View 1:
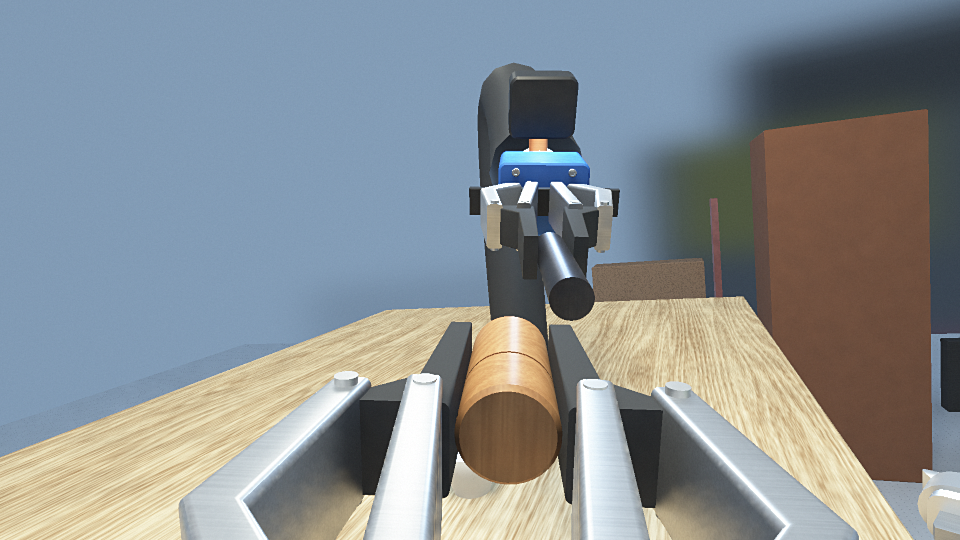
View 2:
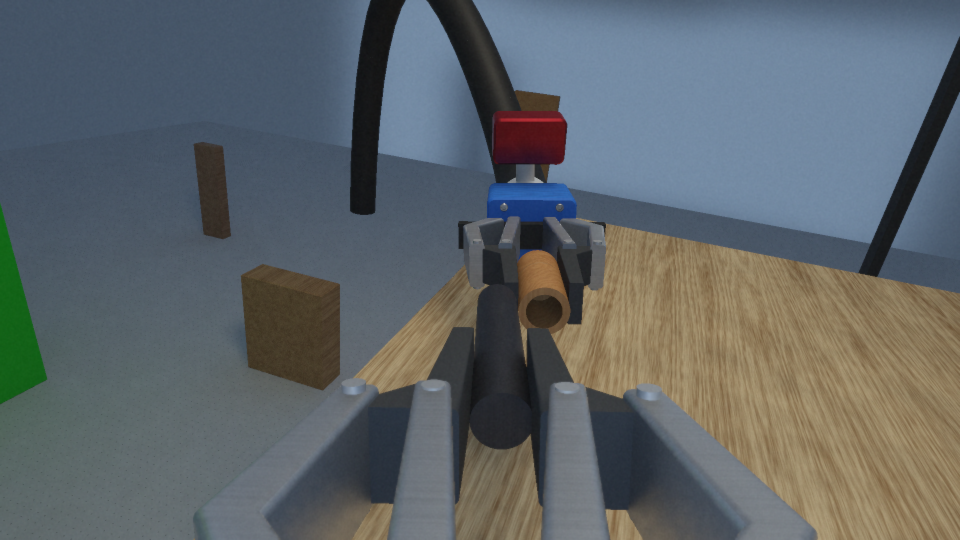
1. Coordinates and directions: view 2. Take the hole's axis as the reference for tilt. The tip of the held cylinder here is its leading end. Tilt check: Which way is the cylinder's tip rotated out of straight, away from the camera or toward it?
The tip is rotated 3.6° away from the camera.
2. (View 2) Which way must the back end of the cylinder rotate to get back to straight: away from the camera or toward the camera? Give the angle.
Away from the camera, 3.6°
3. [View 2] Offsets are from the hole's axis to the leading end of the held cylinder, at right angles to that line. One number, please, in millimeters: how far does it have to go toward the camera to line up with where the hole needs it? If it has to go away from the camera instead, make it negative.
-14 mm
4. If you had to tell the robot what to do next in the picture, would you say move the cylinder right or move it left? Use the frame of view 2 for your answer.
I'd say move it right.
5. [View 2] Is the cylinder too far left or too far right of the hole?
left
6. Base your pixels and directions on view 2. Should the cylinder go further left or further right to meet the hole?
right
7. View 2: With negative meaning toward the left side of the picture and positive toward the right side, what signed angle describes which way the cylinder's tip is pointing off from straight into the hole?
-1.7°
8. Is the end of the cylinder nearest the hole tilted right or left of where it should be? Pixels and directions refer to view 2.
left
